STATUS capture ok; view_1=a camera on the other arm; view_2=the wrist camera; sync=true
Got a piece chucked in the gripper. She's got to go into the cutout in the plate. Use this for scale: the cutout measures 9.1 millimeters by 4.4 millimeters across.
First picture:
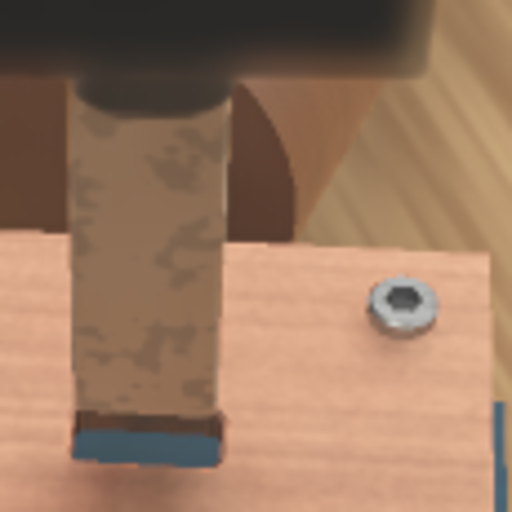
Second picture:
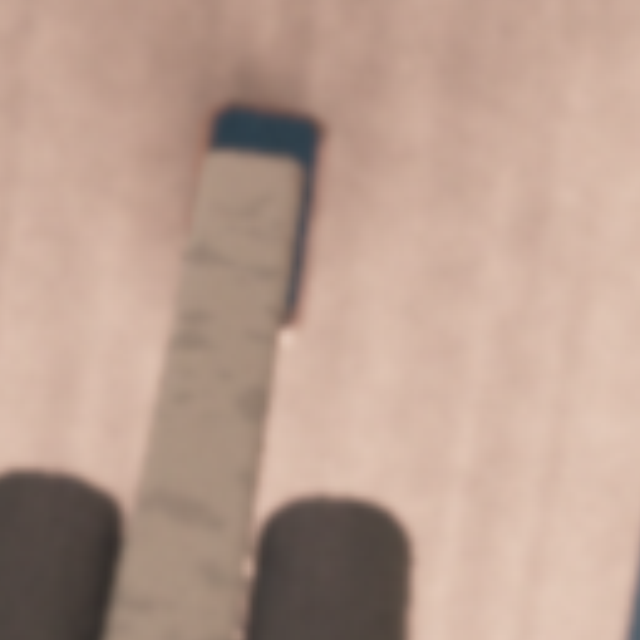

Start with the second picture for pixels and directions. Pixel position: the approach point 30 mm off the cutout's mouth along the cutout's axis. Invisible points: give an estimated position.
(194, 560)
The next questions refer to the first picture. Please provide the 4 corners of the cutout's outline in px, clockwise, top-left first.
(74, 402), (223, 410), (219, 465), (68, 457)
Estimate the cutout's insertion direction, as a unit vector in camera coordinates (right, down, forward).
[0.03, 0.62, 0.78]
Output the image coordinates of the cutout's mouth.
(146, 433)
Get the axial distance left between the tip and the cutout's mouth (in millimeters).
3.8
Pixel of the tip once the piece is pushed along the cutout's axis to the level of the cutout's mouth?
(145, 430)
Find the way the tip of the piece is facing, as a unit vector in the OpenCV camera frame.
[0.03, 0.62, 0.78]
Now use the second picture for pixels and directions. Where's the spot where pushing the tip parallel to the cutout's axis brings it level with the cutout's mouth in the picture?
(247, 225)
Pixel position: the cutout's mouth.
(253, 224)
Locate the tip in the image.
(240, 261)
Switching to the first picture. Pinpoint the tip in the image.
(146, 390)
